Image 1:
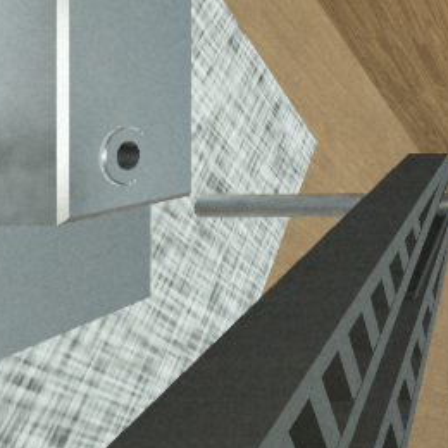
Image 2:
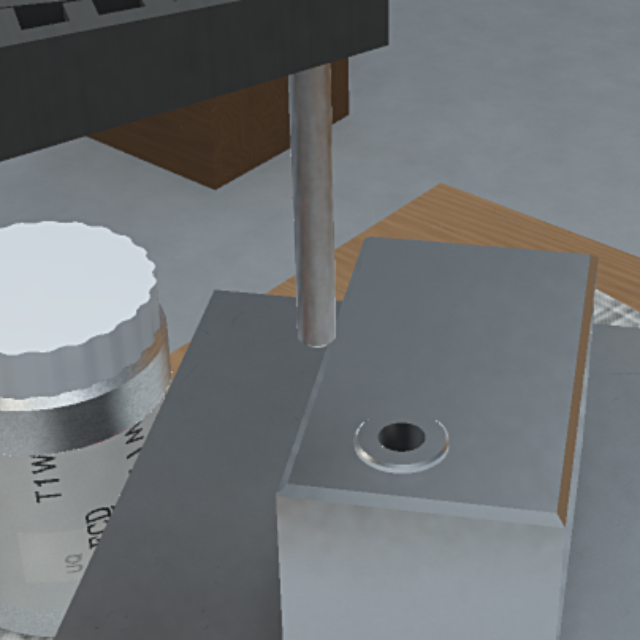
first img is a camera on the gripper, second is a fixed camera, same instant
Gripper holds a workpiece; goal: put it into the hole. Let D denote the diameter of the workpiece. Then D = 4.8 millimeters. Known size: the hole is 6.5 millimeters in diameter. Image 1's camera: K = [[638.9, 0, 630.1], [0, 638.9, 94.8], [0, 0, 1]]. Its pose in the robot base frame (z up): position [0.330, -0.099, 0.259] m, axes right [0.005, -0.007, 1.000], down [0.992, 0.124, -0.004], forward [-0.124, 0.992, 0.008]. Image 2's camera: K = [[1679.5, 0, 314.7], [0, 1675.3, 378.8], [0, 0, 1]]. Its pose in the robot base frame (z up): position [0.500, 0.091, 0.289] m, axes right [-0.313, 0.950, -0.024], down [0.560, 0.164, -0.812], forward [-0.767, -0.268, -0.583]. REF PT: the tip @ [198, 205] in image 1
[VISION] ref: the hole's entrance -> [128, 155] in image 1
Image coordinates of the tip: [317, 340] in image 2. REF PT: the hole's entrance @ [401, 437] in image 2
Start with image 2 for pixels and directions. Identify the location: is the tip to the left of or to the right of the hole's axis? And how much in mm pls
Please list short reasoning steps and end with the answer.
Tip at [317, 340], hole at [401, 437]
Gap along the axis ≈ 21.4 mm
Pushed straight in, it lands at [320, 473]
Its miss has a component of 81.2 px to the left
Scale that way ≈ 7.47 px/mm
Offset = 81.2 / 7.47 = 10.9 mm
So: left, 10.9 mm

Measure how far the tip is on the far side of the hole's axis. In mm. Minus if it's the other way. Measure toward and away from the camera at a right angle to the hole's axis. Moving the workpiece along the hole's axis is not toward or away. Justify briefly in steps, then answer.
Image 2: tip at [317, 340], hole at [401, 437]
Image 1: tip at [198, 205], hole at [128, 155]
Let g be the gap along the axis, d the offset away from image 2's camera, and s the offset to the right in image 2
s ≈ -10.9 mm
In image 2 it looks 12.0 mm out along the axis: 0.79 g + 0.61 d + 0.02 s = 12.0
In image 1 it looks 10.3 mm across the axis (down is positive): -0.96 d - 0.27 s = 10.3
Solving: g = 21.4 mm, d = -7.7 mm
So: -7.7
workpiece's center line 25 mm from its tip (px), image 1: [320, 205]
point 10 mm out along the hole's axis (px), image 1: [174, 155]
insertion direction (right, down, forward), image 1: [-1.00, 0.00, -0.01]
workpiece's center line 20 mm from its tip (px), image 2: [313, 200]
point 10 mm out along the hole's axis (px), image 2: [402, 377]
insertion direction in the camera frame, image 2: [0.02, 0.81, 0.58]
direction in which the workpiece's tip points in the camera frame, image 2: [0.02, 0.81, 0.58]
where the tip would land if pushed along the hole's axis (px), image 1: [93, 206]
